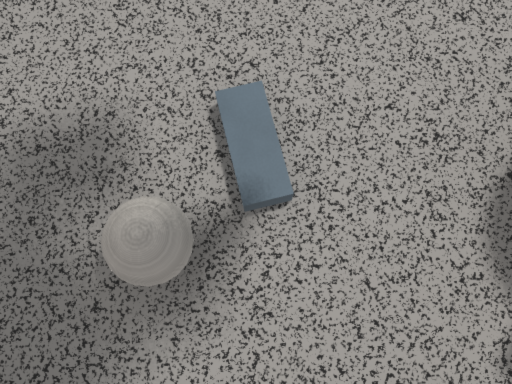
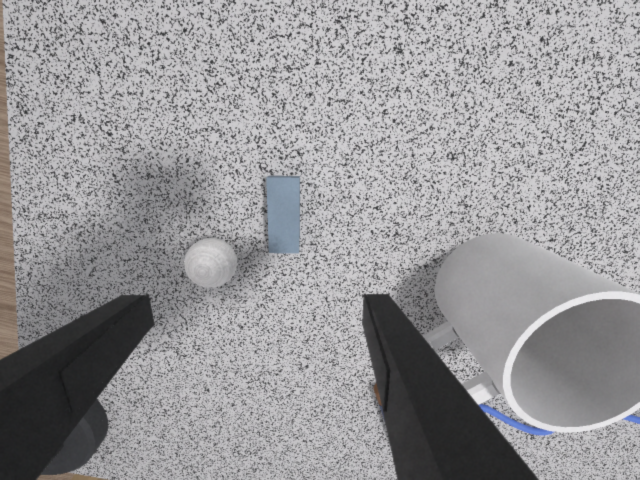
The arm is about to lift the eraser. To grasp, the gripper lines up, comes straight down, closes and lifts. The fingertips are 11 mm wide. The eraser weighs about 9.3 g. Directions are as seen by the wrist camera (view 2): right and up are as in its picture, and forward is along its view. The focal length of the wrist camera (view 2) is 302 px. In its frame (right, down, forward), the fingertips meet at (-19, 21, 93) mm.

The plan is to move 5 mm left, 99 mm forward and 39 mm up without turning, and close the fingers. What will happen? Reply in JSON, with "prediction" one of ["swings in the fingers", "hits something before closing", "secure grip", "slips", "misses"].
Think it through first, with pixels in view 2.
Open fingertips: (230, 211) and (332, 211)
Their height above the table: 16 mm
Way in: clear.
Between the pads: nothing. They close 5 mm short of it.
Answer: {"prediction": "misses"}
